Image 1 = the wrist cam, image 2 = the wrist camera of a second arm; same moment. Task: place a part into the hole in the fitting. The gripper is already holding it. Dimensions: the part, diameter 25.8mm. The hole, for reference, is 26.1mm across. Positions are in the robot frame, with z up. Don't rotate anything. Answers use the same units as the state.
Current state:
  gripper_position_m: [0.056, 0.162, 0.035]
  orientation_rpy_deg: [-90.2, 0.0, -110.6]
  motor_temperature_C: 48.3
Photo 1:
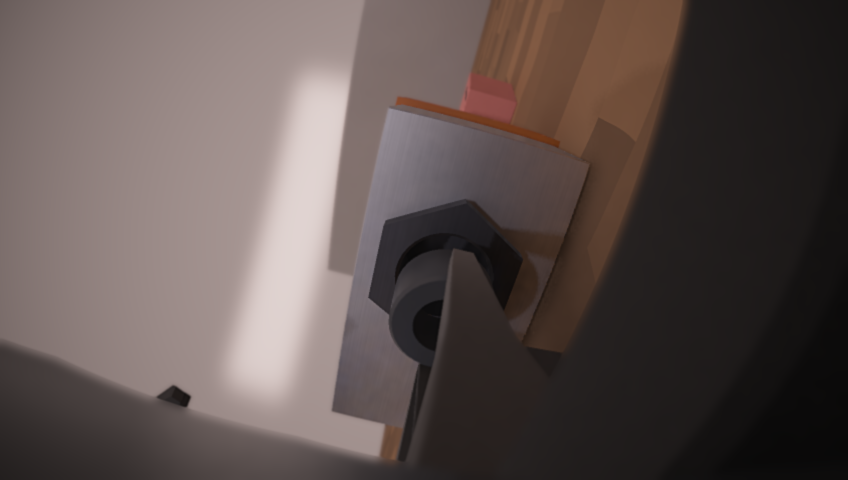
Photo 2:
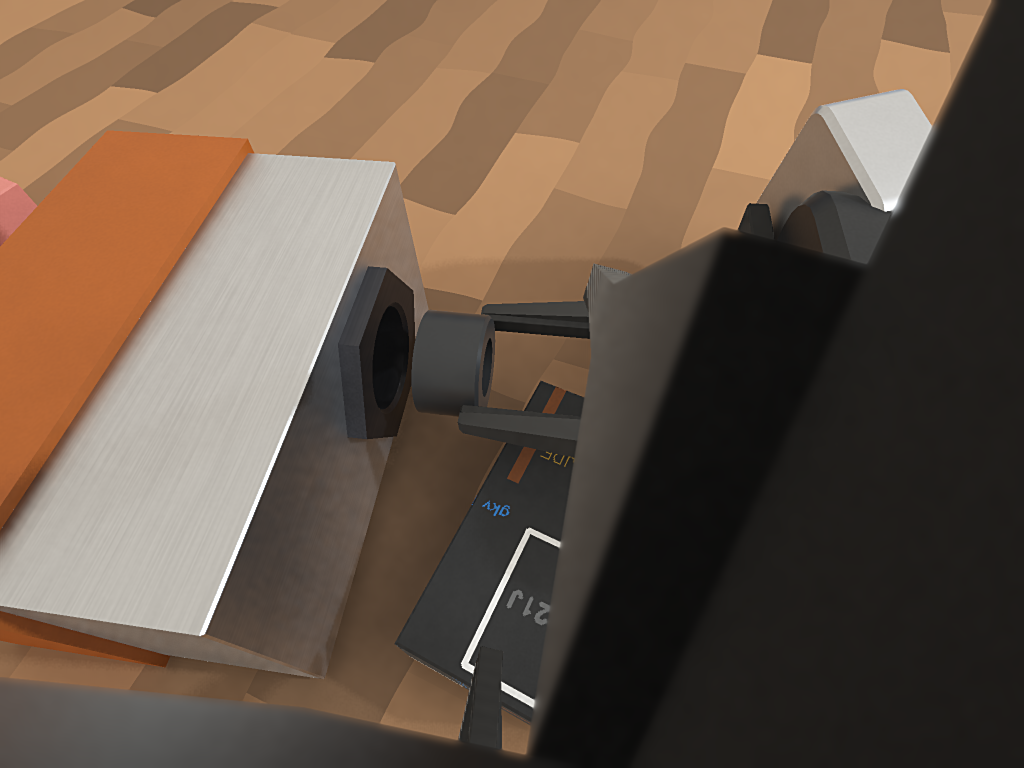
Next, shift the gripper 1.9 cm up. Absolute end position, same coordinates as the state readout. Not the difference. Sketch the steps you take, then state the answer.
Now at [0.056, 0.162, 0.035]
Move by [0.000, 0.000, 0.019]
x: 0.056 + 0.000 = 0.056
y: 0.162 + 0.000 = 0.162
z: 0.035 + 0.019 = 0.054
So: [0.056, 0.162, 0.054]
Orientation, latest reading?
[-90.2, 0.0, -110.6]
